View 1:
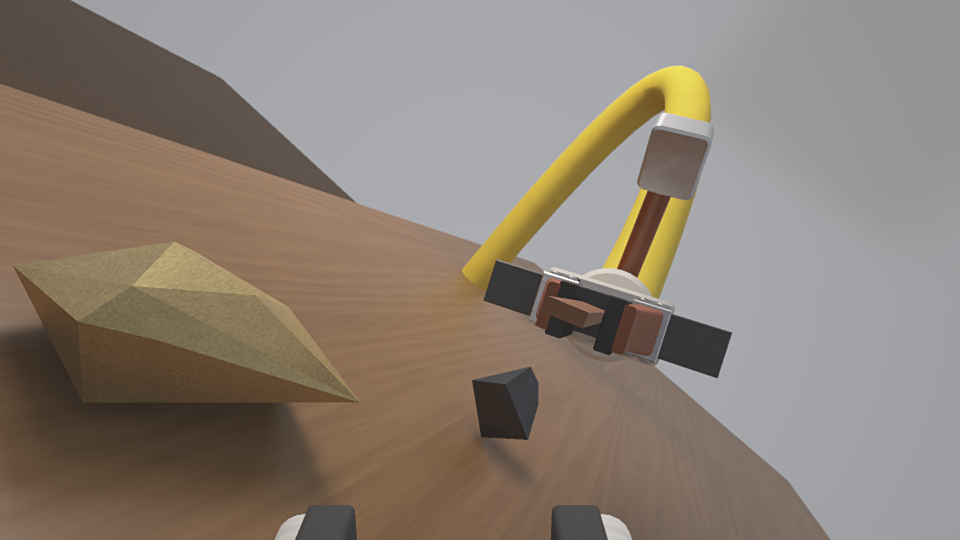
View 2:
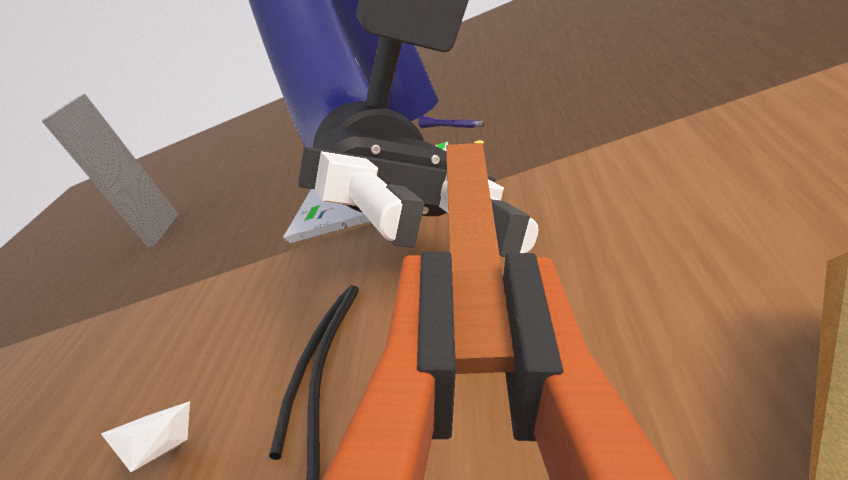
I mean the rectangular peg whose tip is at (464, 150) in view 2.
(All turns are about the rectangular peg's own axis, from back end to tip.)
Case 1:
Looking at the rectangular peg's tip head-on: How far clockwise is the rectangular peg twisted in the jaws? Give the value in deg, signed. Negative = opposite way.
5
